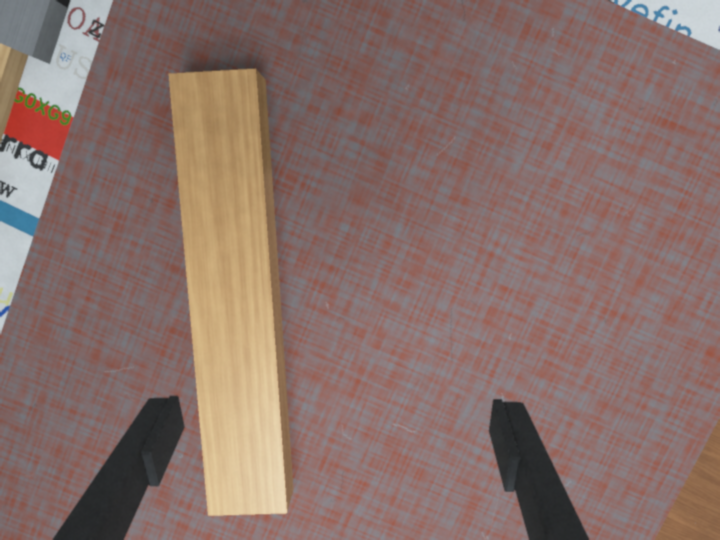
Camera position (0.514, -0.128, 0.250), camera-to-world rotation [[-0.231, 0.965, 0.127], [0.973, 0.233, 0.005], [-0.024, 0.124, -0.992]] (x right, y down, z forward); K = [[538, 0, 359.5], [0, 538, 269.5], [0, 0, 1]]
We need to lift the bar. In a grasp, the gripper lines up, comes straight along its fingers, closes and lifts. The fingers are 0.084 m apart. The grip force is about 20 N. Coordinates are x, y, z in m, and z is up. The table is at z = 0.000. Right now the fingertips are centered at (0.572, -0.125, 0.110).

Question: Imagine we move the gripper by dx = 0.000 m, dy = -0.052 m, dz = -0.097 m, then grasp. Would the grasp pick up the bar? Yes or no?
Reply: Yes

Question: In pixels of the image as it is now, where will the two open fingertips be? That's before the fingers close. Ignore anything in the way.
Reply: (144, 302) and (330, 303)

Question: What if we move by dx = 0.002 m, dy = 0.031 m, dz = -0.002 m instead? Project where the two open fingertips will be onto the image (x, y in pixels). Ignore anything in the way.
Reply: (291, 442) and (597, 446)

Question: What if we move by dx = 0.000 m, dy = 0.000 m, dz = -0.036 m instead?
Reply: (219, 369) and (467, 372)

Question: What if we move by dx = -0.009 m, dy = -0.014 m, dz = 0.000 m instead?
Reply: (137, 368) and (447, 371)
